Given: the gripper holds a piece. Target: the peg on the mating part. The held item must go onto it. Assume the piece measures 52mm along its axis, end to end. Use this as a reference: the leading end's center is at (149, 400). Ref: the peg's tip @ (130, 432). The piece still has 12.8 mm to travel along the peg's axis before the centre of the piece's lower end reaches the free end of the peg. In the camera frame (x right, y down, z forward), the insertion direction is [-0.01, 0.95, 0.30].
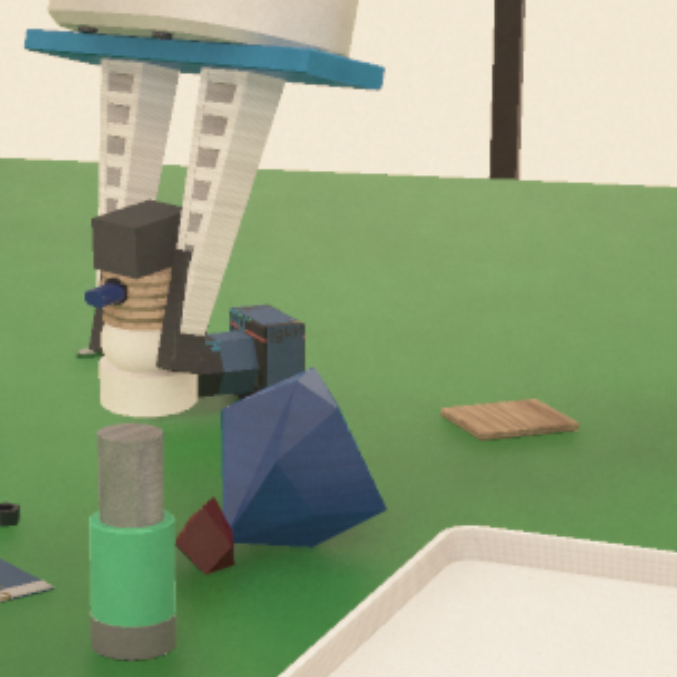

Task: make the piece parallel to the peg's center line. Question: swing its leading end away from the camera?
no

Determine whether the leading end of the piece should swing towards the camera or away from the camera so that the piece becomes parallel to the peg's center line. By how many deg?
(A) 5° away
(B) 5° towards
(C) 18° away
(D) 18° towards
B

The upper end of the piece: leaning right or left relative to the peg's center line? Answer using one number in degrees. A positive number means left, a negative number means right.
1

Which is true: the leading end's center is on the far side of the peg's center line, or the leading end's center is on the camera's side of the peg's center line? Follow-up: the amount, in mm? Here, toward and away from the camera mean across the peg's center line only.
13.9 mm to the camera's side

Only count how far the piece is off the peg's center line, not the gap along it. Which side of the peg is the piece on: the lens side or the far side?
the lens side
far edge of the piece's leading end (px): (148, 383)
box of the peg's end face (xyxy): [97, 423, 162, 441]
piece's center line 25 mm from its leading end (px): (145, 311)
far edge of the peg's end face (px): (130, 423)
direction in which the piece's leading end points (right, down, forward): [0.00, 0.92, 0.39]
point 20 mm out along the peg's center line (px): (128, 361)
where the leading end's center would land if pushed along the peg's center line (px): (149, 446)
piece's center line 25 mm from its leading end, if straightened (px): (147, 309)
